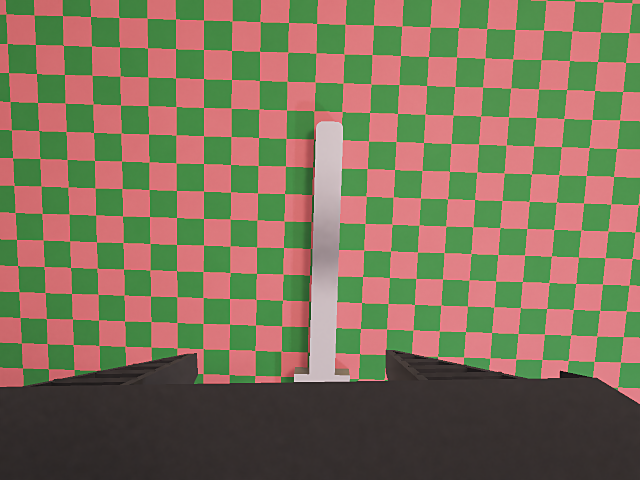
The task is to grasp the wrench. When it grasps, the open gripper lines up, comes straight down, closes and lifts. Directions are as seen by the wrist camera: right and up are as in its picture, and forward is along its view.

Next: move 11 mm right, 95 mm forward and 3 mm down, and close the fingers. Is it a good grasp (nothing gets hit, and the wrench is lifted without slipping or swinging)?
No

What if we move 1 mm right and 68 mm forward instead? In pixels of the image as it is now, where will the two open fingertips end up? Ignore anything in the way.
[244, 318] and [362, 316]

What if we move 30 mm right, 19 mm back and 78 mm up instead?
[278, 112] and [504, 108]
